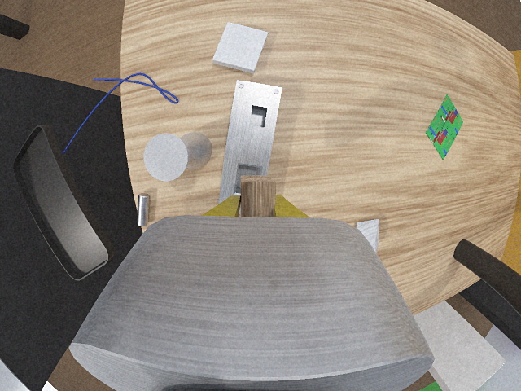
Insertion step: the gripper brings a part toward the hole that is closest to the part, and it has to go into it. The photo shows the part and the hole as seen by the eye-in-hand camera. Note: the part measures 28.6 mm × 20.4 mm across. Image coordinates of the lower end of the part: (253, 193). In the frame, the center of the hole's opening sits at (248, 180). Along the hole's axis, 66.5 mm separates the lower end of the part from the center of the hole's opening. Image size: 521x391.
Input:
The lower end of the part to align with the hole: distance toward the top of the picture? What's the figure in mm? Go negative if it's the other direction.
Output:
-2

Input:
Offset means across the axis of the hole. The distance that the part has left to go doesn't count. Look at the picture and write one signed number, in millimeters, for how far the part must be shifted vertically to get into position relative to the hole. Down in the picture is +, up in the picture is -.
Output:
+2 mm
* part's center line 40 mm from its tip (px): (257, 203)
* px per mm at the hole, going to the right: 0.9

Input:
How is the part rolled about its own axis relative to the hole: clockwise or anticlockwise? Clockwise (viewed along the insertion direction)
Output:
anticlockwise

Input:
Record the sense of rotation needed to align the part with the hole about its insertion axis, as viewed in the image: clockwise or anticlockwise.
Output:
clockwise

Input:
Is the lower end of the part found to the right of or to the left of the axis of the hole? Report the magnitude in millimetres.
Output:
right, 3 mm
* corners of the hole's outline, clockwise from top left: (239, 164), (260, 168), (256, 196), (235, 193)

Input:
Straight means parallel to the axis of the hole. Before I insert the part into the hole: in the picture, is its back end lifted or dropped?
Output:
Lifted

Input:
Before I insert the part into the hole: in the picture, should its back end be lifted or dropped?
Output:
Dropped
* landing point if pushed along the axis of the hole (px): (250, 178)

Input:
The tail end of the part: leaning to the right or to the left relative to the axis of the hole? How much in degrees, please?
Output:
right, 1.7°
